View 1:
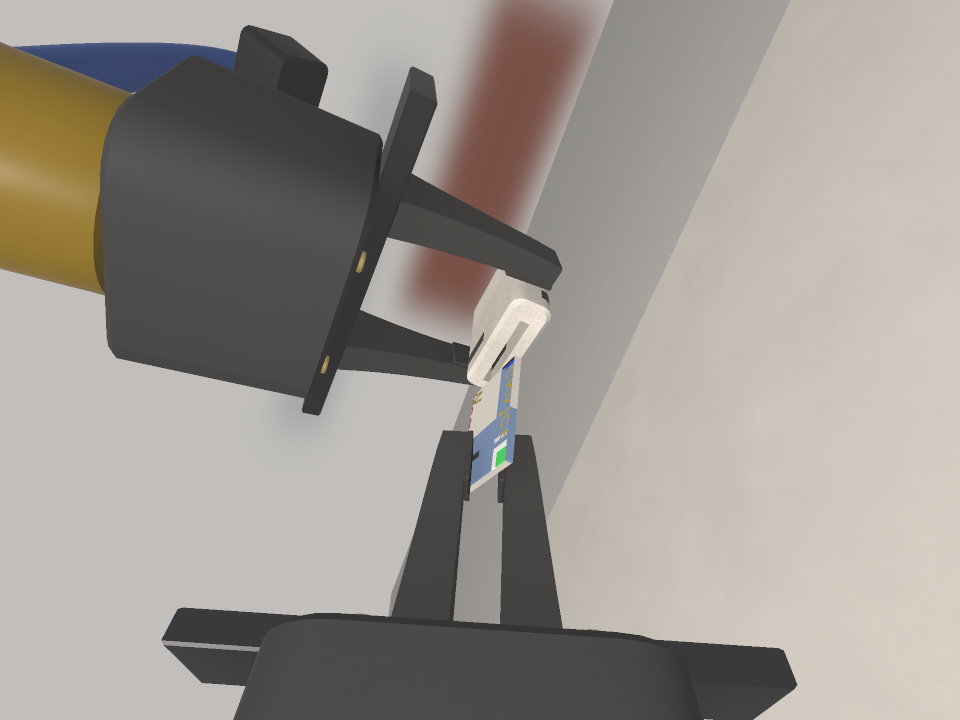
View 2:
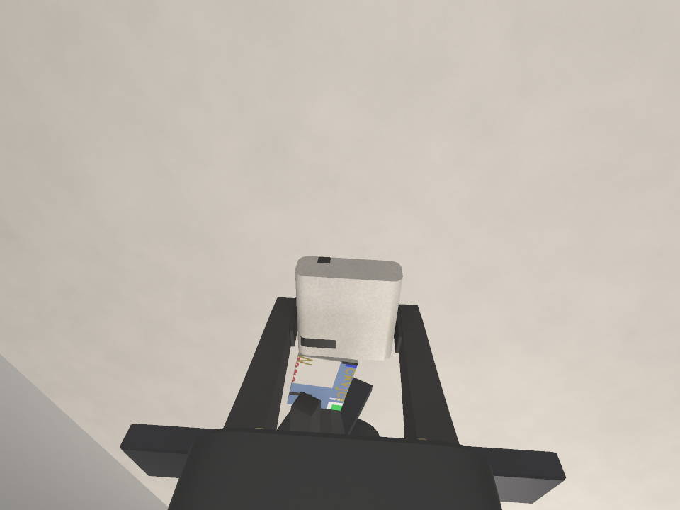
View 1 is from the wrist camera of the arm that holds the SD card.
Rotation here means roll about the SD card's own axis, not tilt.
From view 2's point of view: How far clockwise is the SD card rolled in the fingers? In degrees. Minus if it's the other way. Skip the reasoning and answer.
-27
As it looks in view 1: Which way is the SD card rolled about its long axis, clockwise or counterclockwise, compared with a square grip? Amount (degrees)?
27° clockwise
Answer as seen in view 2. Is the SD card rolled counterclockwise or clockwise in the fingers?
counterclockwise
